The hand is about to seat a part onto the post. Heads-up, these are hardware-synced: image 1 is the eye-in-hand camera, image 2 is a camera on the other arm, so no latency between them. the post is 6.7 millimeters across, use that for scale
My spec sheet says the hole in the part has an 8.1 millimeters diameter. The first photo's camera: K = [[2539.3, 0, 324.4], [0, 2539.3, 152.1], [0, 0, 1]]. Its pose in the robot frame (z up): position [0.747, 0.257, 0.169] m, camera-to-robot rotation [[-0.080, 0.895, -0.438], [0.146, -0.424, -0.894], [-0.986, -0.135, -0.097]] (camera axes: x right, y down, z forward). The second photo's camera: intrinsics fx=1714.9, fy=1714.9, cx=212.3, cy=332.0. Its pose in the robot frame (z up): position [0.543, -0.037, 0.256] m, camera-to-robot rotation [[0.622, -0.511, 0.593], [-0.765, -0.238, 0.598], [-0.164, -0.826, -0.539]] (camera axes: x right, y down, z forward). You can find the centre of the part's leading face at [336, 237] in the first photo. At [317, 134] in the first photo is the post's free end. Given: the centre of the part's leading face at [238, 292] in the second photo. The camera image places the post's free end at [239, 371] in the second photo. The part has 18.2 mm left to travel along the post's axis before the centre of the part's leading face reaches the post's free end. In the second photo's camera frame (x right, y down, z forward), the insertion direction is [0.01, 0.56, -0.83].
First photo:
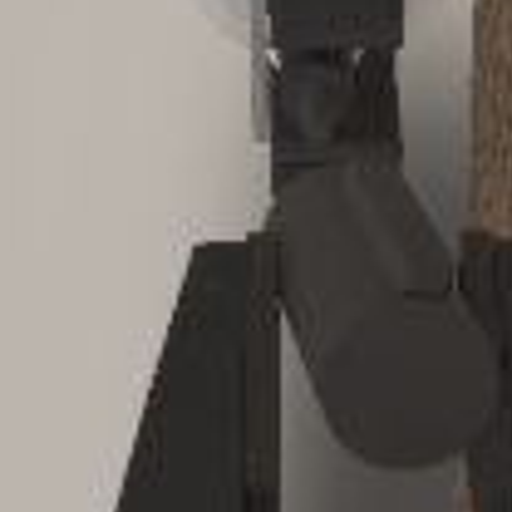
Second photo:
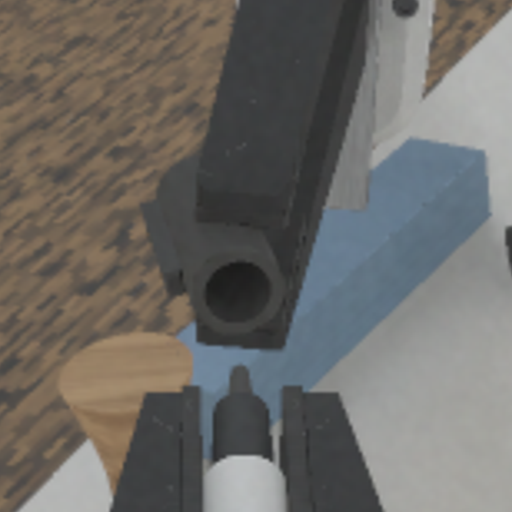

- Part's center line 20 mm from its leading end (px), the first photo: [380, 326]
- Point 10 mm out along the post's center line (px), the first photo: [318, 187]
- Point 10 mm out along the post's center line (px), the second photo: [237, 321]
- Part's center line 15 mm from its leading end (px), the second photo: [217, 243]
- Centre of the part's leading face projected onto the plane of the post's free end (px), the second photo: [241, 381]
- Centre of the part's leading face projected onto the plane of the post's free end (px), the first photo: [332, 137]
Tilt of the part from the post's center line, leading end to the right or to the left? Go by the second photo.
Right
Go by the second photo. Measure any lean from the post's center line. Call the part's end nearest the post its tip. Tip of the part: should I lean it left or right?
Left.
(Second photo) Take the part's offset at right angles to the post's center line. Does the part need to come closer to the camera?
Yes.
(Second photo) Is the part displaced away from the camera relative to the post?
Yes
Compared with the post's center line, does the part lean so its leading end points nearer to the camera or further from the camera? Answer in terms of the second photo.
Nearer
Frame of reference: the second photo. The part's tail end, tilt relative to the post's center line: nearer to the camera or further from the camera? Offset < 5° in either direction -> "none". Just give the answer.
Further
